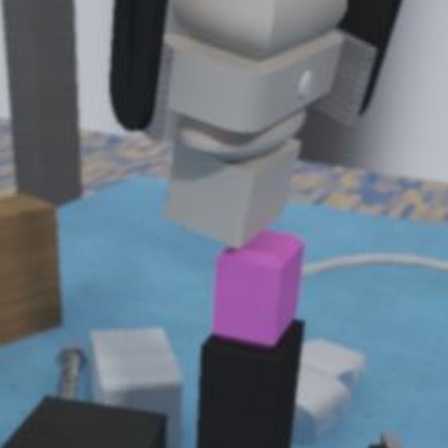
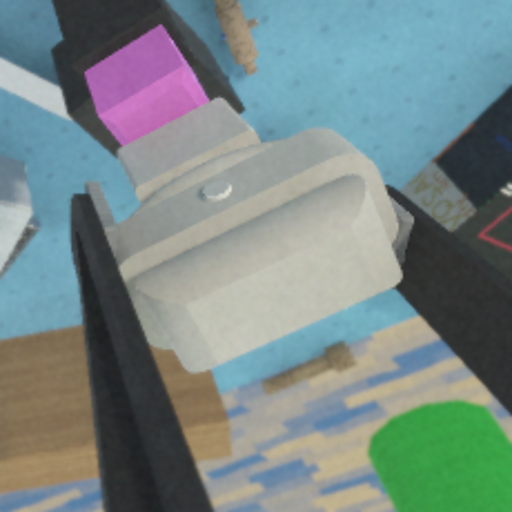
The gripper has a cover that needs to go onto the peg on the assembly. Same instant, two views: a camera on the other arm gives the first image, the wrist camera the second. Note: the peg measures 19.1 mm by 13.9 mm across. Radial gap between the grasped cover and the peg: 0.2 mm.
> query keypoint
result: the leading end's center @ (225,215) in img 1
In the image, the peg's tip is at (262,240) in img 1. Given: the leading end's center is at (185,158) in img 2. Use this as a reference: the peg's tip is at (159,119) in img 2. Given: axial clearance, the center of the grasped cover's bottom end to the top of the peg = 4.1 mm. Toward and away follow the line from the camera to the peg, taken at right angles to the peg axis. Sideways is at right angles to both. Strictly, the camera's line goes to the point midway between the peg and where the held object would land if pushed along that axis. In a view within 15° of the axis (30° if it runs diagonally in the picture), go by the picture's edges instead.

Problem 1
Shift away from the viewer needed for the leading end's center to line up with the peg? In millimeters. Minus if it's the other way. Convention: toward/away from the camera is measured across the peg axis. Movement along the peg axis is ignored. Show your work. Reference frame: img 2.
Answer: Img 2: leading end at (185,158), peg at (159,119)
Img 1: leading end at (225,215), peg at (262,240)
Let g be the gap along the axis, d the offset away from img 2's camera, and s the offset to the right in img 2
s ≈ 1.5 mm
In img 2 it looks 9.1 mm out along the axis: 0.62 g + 0.79 d - 0.01 s = 9.1
In img 1 it looks 4.5 mm out along the axis: 0.95 g + 0.13 d - 0.28 s = 4.5
Solving: g = 4.0 mm, d = 8.4 mm
Answer: -8.4
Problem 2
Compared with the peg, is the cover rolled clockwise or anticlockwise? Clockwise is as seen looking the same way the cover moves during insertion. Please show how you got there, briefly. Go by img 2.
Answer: Across its leading end, its midline runs from (132,184) to (238,130)
Matched to the peg, that would run from (136,189) to (235,125)
So it's rolled about 7° clockwise
Answer: clockwise
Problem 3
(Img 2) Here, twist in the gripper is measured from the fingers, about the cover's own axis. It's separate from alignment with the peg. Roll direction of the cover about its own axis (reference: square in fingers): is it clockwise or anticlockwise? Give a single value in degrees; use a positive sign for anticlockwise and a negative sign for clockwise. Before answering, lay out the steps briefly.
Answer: Across its leading end, its midline runs from (132,184) to (238,130)
Square in the fingers, that would run from (127,159) to (242,156)
So it's rolled about 29° anticlockwise
Answer: +29
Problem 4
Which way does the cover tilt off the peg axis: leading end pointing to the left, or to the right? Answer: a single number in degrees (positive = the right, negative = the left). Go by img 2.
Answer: -5
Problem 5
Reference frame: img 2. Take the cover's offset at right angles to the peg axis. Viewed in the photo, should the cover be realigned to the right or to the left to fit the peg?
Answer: Left
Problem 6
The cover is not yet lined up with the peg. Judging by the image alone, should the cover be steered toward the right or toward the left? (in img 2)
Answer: Toward the left
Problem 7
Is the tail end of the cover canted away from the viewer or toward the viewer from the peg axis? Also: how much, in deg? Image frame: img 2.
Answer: 11° toward
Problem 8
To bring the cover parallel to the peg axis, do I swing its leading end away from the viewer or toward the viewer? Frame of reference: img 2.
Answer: toward
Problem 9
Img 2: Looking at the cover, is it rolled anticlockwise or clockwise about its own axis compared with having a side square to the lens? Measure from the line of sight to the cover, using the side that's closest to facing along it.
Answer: clockwise
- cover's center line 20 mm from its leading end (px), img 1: (243,123)
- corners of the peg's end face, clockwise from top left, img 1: (228,246), (251,227), (294,234), (275,254)
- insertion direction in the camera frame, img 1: [-0.06, 0.87, 0.49]
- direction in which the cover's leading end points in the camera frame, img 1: [-0.18, 0.76, 0.62]
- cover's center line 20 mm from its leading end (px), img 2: (219,207)
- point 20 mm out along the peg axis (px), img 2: (187,183)
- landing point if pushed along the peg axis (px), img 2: (179,146)
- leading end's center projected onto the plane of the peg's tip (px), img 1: (224,234)
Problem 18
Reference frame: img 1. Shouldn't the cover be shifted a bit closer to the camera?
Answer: Yes
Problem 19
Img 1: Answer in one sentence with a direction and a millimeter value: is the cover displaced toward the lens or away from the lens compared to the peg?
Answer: It is displaced 2.4 mm away from the lens.
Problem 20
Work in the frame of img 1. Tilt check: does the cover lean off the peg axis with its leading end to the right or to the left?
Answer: left
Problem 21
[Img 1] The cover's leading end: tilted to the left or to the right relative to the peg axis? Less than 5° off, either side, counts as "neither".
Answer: left
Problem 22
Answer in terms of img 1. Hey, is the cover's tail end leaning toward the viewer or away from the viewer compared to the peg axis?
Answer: toward
